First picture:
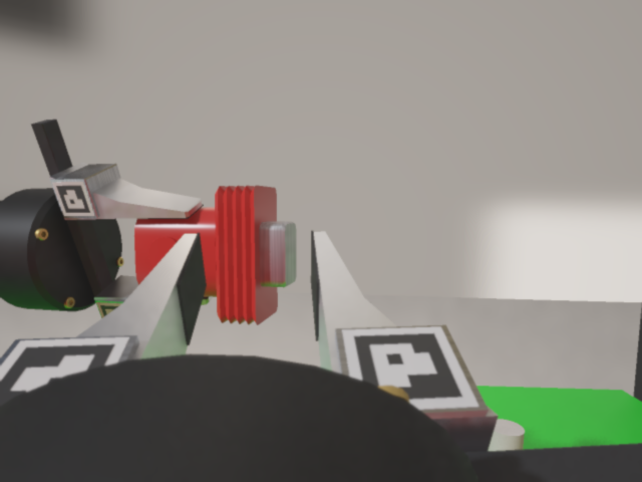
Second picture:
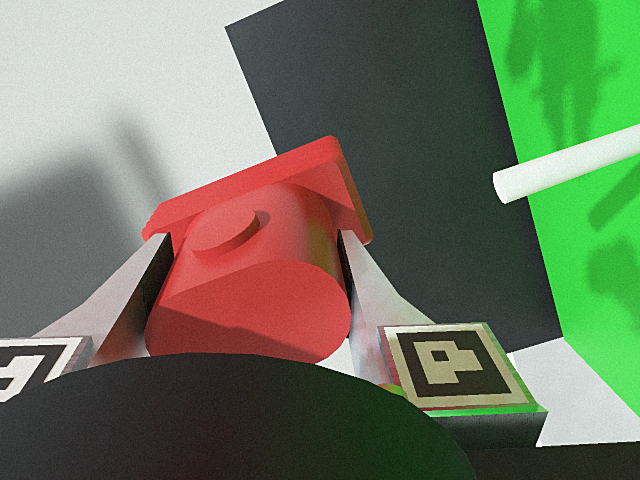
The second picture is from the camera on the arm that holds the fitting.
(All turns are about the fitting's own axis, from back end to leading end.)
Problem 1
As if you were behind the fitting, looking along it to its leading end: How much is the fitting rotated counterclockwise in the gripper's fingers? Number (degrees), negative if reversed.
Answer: 22
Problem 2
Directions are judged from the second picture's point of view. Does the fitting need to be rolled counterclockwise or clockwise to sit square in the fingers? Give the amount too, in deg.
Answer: Clockwise, 22°
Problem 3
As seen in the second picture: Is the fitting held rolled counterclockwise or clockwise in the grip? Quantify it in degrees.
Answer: Counterclockwise, 22°
